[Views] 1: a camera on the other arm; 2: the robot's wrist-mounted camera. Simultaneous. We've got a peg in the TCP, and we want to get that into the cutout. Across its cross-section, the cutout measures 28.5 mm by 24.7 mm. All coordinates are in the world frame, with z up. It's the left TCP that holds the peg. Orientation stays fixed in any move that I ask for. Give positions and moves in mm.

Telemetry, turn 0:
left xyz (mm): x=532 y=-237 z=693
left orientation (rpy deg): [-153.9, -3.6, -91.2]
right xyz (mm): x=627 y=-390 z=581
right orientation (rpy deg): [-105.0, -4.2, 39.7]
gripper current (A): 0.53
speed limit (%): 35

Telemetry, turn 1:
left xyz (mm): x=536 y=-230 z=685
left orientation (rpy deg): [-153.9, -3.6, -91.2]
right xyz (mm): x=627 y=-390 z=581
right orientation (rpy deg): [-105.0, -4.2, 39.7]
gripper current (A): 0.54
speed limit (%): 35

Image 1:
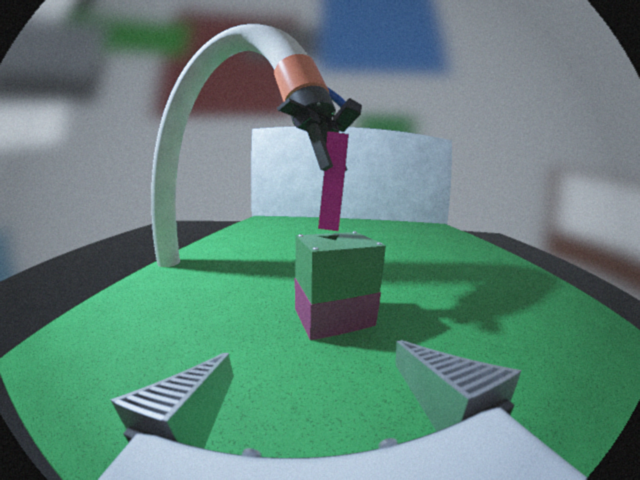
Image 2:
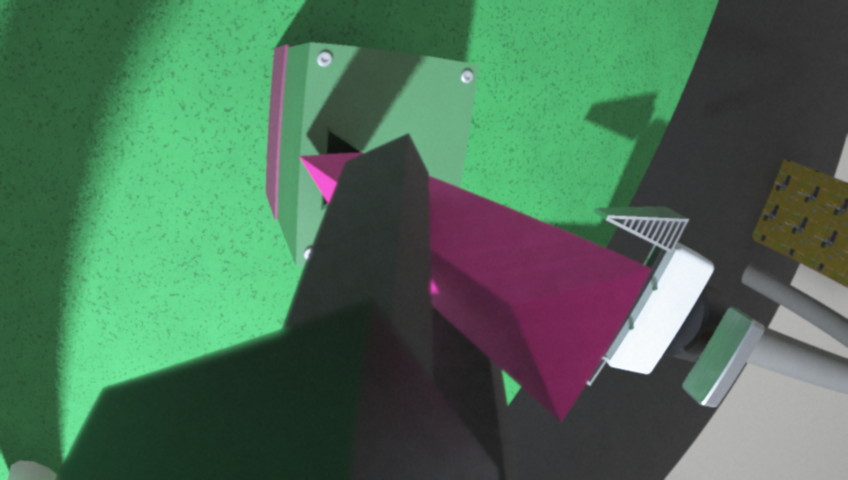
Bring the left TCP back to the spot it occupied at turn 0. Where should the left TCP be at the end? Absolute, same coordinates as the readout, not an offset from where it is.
x=532 y=-237 z=693
